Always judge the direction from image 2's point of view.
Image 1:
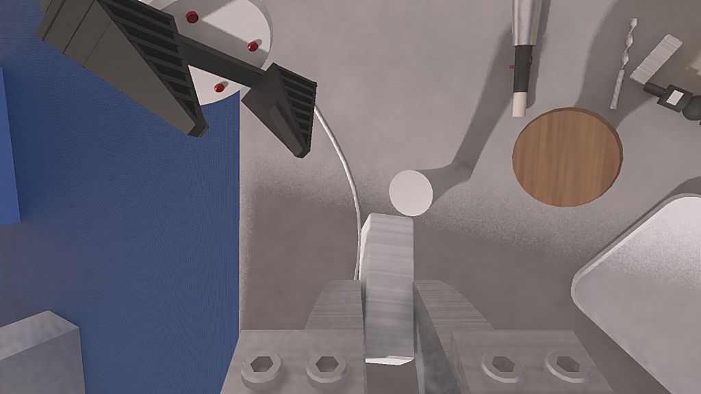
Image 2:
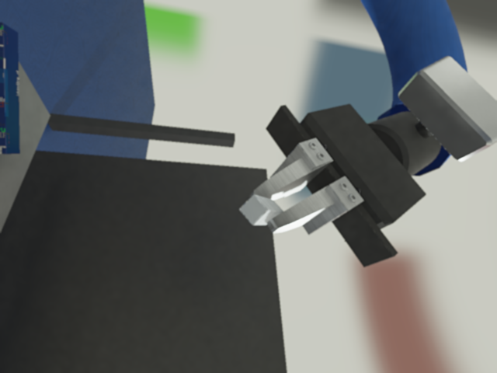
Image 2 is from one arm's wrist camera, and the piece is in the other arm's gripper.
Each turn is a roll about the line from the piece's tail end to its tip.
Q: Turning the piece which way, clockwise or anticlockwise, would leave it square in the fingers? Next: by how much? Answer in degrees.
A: Clockwise, 10°
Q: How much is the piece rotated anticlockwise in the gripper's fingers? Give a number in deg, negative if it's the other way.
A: 10
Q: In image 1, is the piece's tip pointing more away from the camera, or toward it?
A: Away
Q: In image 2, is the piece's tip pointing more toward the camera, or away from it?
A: Toward
